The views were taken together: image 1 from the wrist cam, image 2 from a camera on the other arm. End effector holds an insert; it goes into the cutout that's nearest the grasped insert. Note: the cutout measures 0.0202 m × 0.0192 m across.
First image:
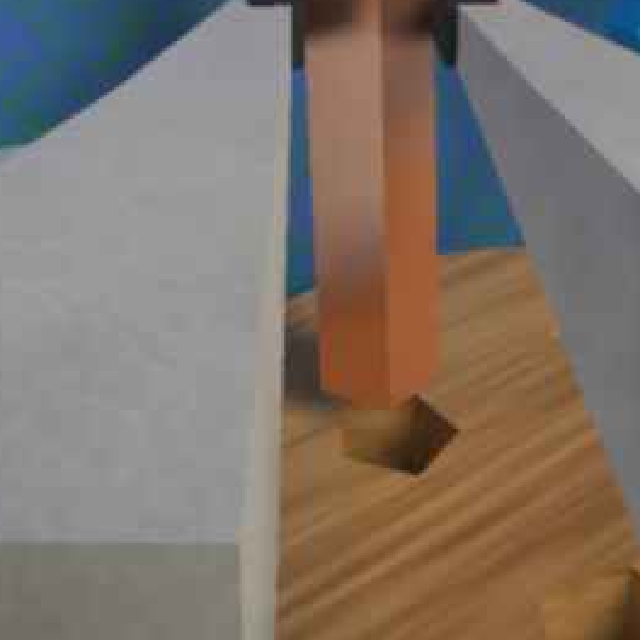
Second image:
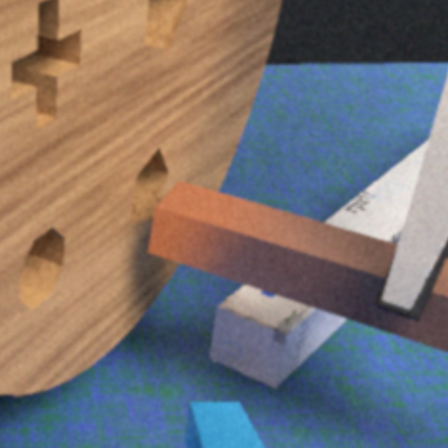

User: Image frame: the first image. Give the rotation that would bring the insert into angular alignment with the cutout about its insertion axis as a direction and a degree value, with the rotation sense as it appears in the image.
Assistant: anticlockwise 7 deg
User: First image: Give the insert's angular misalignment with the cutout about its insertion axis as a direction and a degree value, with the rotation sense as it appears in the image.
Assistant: clockwise 7 deg
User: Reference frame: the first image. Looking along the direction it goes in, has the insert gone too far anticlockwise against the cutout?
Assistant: No
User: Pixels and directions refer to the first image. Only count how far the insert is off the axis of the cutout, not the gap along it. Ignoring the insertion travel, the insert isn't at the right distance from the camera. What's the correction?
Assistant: Bring it closer to the camera.
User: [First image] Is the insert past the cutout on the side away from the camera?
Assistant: Yes
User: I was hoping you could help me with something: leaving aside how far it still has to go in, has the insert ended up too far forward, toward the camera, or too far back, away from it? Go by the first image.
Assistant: back
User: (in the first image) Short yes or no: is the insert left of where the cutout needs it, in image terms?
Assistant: Yes
